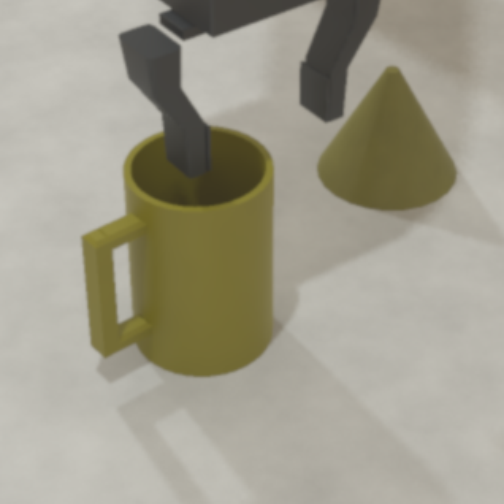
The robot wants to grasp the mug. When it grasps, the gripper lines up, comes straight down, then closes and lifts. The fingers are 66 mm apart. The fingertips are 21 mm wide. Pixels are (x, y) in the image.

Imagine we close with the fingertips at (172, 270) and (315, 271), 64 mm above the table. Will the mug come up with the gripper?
No.
